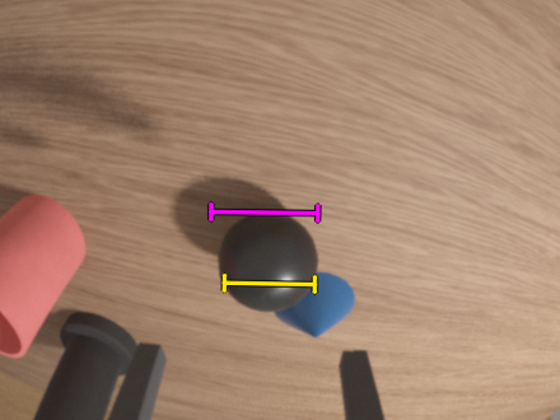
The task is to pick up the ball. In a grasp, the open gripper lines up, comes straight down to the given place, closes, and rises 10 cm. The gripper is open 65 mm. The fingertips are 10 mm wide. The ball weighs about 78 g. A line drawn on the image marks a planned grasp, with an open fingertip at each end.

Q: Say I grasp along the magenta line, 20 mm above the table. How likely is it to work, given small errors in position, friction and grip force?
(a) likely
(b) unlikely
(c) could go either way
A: b
